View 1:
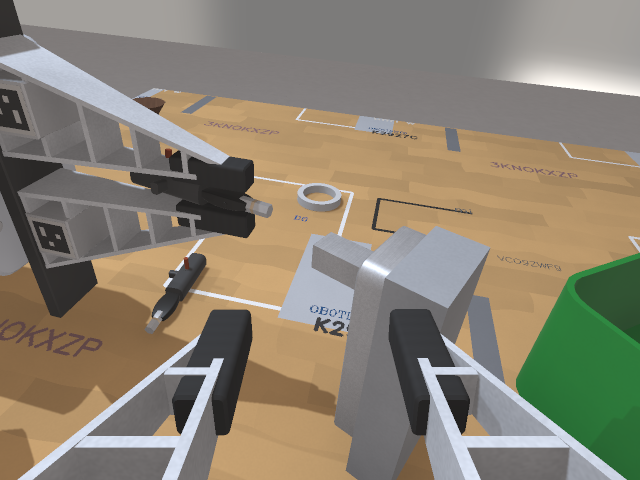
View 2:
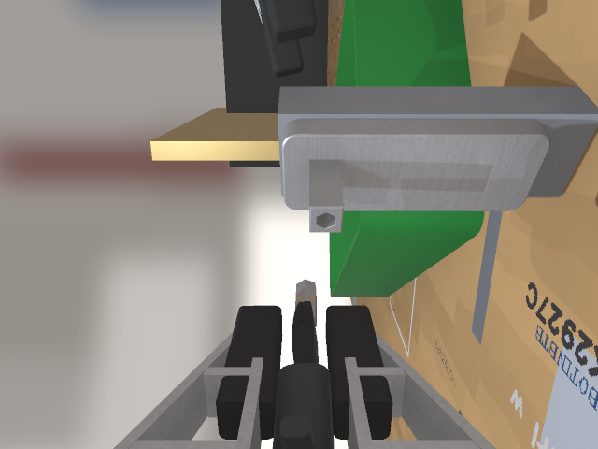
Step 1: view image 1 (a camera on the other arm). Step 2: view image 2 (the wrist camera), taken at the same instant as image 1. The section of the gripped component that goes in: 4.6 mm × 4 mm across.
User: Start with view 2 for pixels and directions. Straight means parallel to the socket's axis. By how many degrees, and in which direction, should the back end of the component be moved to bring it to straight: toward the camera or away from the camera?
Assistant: 12°, away from the camera
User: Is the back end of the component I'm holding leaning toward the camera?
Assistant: Yes.
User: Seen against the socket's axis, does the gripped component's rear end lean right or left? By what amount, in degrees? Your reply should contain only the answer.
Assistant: 0 degrees
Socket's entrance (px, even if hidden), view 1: (320, 249)
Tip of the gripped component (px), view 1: (269, 211)
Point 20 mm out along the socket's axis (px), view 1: (269, 224)
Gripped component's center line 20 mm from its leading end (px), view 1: (216, 194)
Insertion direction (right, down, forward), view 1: [0.80, 0.38, -0.46]
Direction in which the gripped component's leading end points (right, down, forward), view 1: [0.91, 0.29, -0.31]
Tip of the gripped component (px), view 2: (306, 287)
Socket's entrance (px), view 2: (326, 220)
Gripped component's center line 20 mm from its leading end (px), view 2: (305, 363)
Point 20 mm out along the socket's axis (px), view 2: (328, 286)
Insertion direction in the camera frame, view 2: [0.01, -0.70, 0.71]
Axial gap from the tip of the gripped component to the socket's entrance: 20 mm
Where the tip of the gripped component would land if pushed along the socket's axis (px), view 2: (306, 220)
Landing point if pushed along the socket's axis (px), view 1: (321, 235)
